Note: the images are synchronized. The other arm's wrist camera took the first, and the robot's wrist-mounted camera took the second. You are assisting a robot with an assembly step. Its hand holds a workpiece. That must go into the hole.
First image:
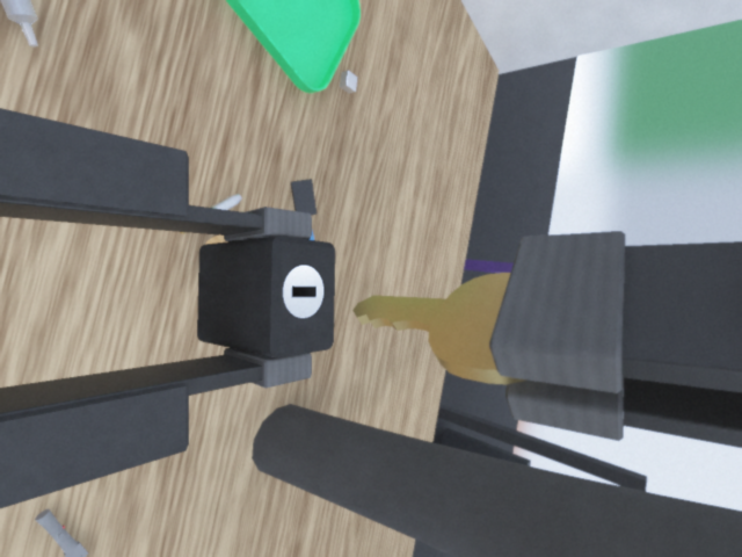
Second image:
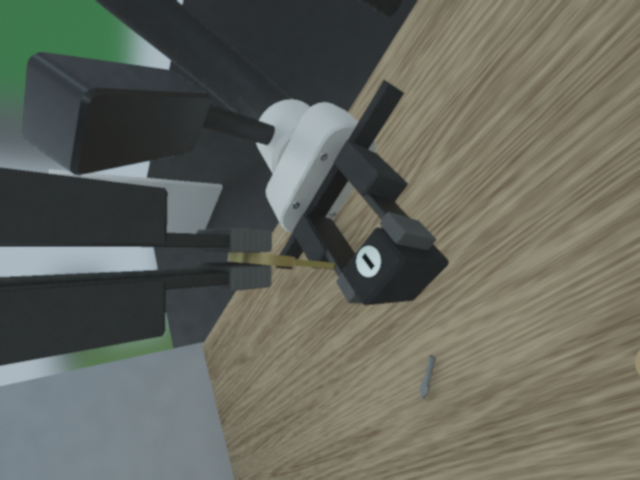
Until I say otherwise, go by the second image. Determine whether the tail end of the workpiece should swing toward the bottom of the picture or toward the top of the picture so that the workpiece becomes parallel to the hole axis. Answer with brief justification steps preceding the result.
Tip at (333, 266)
30 mm back along its center line: (270, 260)
If it were straight, that would be at (273, 264)
The difference has a component of 4.6 px toward the top of the picture
At about 2.81 px/mm, that's 4.6 / 2.81 = 1.6 mm
Its tail end leans asin(1.6 / 30) = 3° that way, so its tip points toward the bottom of the picture
Answer: down
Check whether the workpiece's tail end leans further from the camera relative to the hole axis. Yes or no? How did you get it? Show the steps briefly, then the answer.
Tip at (333, 266)
30 mm back along its center line: (270, 260)
If it were straight, that would be at (273, 264)
The difference has a component of 2.9 px further from the camera
At about 1.57 px/mm, that's 2.9 / 1.57 = 1.8 mm
Its tail end leans asin(1.8 / 30) = 3° that way, so its tip points nearer to the camera
Answer: yes
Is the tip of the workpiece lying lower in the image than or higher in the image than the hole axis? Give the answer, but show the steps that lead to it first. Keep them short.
Tip at (333, 266), hole at (368, 261)
Gap along the axis ≈ 19.0 mm
Pushed straight in, it lands at (363, 266)
Its miss has a component of 5.7 px toward the bottom of the picture
Scale that way ≈ 2.22 px/mm
Offset = 5.7 / 2.22 = 2.6 mm
Answer: lower
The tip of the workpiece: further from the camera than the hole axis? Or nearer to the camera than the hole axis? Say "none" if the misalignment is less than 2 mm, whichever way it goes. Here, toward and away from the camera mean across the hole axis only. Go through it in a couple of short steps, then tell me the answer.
The second image: tip at (333, 266), hole at (368, 261)
The first image: tip at (357, 310), hole at (304, 291)
Let g be the gap along the axis, d the offset away from the second image's camera, and s the offset downward in the second image
s ≈ 2.6 mm
In the second image it looks 14.2 mm out along the axis: 0.64 g + 0.77 d - 0.01 s = 14.2
In the first image it looks 12.4 mm out along the axis: 0.65 g - 0.52 d + 0.55 s = 12.4
Solving: g = 19.0 mm, d = 2.7 mm
Answer: further
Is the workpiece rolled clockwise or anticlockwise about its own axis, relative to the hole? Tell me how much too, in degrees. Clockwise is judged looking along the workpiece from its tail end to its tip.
anticlockwise, 44 degrees
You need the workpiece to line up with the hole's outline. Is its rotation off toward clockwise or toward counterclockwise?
It's off toward counterclockwise.
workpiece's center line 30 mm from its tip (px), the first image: (476, 320)
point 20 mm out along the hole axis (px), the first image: (361, 293)
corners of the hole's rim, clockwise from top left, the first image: (291, 285), (316, 286), (316, 297), (291, 297)
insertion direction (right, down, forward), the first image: [-0.77, 0.00, 0.63]
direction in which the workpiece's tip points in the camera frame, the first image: [-0.72, 0.00, 0.70]
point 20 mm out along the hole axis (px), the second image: (336, 260)
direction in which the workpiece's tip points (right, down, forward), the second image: [0.78, 0.12, 0.62]
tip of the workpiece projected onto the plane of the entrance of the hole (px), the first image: (303, 306)
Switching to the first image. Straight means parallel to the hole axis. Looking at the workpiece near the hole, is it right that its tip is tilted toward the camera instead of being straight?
No
